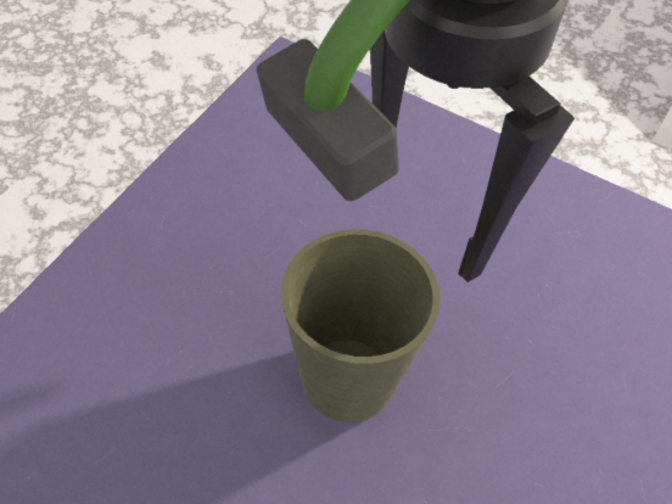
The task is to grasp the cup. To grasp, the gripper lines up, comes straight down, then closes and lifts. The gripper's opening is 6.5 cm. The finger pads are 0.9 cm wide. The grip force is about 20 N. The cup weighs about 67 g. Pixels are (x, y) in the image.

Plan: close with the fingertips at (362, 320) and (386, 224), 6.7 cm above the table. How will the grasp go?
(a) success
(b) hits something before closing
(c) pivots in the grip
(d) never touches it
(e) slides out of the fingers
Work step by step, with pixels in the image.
Way in: clear.
The fingers overlap it by 2.8 cm from their tips.
Width at the pads: 0.6 cm
Once gripped, the pads press on it about 5° from head-on.
Weight: about 67 g
Center of mass: (353, 341), 3.5 cm horizontally from the middle of where it's gripped
The pads can hold that.
Answer: a
